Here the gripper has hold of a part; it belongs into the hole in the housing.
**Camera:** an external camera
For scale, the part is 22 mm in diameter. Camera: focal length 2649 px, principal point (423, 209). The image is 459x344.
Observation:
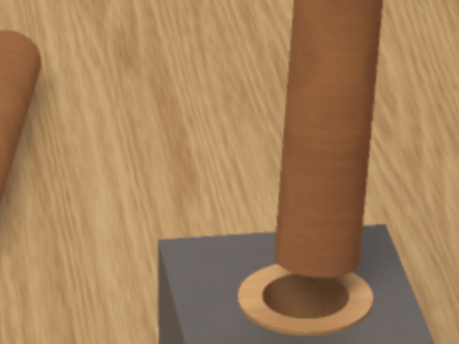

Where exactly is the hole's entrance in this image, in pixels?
(305, 295)
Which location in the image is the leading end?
(316, 260)
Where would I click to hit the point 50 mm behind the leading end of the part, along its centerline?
(332, 76)
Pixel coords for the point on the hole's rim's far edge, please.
(306, 273)
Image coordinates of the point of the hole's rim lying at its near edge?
(304, 319)
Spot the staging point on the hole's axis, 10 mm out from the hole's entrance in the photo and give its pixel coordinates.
(306, 262)
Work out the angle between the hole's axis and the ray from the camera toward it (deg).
59°
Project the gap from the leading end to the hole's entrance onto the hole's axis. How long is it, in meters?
0.0071 m
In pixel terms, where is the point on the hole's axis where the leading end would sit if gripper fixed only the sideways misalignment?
(306, 272)
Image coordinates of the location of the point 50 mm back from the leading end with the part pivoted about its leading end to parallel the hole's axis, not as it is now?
(322, 86)
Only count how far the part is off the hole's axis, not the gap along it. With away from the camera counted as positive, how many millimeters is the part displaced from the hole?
6.2 mm
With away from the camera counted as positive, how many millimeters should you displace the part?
-6.2 mm
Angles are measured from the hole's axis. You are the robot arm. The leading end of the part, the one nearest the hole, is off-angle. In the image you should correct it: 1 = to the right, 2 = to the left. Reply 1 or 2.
1
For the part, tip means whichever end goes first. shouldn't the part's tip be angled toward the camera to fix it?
no
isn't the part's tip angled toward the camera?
yes
